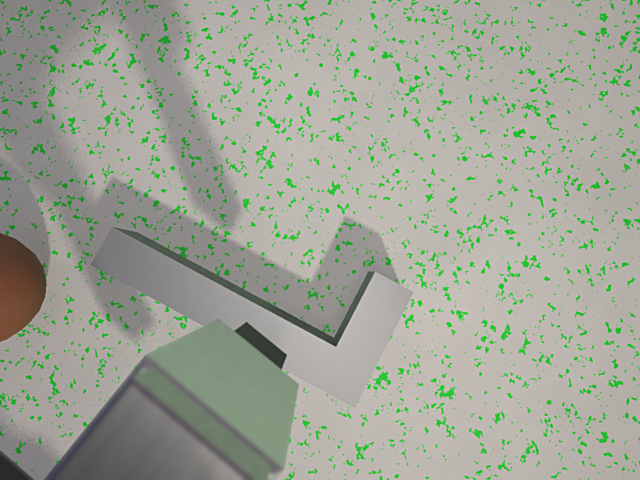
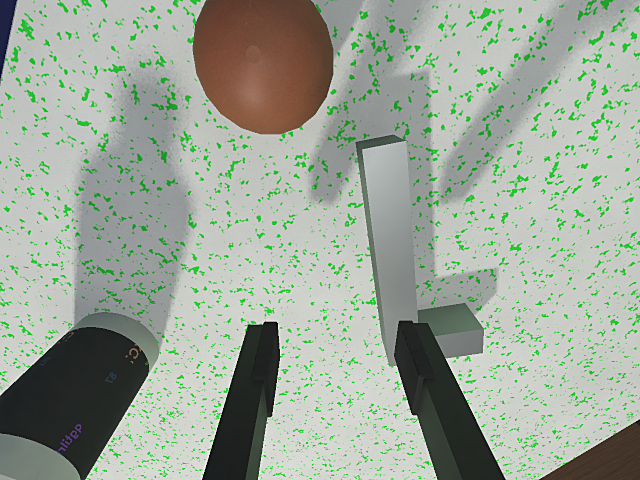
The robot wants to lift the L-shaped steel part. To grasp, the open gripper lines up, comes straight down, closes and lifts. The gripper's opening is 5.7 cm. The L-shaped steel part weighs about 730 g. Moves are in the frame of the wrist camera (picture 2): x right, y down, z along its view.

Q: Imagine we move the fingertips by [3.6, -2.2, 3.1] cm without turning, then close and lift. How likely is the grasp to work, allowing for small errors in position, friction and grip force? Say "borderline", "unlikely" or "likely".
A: likely
